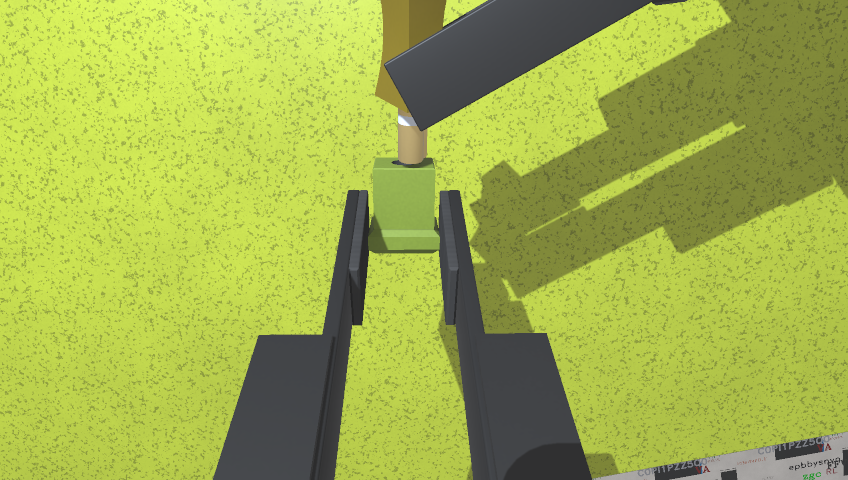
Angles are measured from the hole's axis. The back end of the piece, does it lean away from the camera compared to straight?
No

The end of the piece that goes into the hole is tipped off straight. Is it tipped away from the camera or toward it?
away

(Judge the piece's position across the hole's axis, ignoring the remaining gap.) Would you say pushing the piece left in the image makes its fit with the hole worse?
No

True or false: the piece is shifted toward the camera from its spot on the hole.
True

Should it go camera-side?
No.

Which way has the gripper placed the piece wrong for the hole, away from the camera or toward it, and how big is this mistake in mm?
Toward the camera, 5.1 mm.

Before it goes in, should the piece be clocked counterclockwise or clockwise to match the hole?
clockwise

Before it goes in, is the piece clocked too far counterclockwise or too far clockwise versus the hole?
counterclockwise

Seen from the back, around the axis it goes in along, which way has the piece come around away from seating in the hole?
Counterclockwise
